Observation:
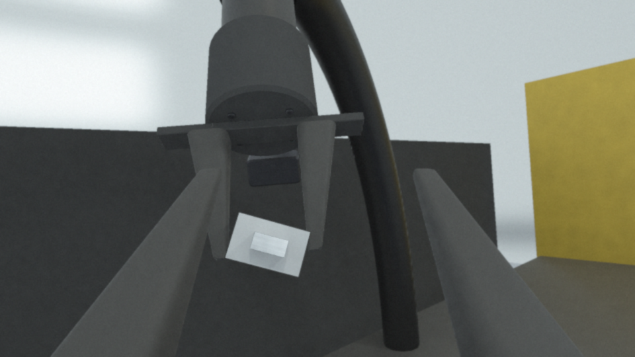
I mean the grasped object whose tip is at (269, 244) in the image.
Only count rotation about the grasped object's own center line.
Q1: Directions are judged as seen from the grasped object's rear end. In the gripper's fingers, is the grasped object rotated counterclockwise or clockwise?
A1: Counterclockwise
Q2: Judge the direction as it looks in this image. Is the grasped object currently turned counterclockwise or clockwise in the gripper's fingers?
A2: Clockwise
